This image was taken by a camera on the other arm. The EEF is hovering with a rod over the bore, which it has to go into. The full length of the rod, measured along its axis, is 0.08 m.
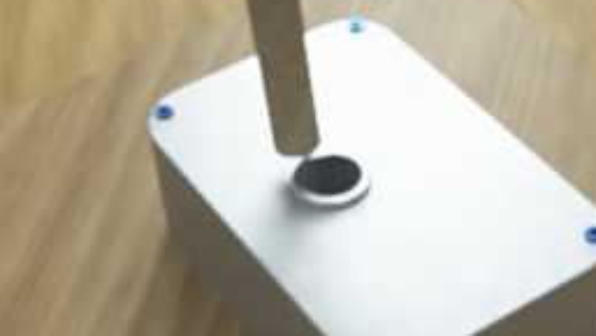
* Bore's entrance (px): (331, 175)
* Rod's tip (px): (297, 143)
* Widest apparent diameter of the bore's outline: 65 px
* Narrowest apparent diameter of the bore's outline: 44 px
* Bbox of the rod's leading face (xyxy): [272, 128, 322, 159]
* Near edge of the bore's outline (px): (333, 197)
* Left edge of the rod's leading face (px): (272, 146)
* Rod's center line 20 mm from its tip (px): (283, 60)
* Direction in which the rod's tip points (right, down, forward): [0.10, 0.80, 0.59]
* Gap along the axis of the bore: 3.3 mm
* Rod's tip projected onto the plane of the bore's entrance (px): (298, 155)
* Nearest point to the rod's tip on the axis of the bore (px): (330, 162)
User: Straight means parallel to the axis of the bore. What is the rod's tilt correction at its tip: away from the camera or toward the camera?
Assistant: The tip needs 4° away from the camera.
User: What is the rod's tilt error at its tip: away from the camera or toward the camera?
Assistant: The tip is off by 4° toward the camera.
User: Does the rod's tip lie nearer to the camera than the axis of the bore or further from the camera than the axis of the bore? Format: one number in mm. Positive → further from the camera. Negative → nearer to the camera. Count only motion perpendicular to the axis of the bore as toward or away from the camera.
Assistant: 6.5
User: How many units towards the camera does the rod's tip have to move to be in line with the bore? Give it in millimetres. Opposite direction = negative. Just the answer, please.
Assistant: 6.5
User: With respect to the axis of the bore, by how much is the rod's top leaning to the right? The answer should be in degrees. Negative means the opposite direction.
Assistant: -3
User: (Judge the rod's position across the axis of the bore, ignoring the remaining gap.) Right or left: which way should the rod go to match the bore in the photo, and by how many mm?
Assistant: Right, 6.0 mm
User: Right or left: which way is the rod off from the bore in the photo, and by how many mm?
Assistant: Left, 6.0 mm
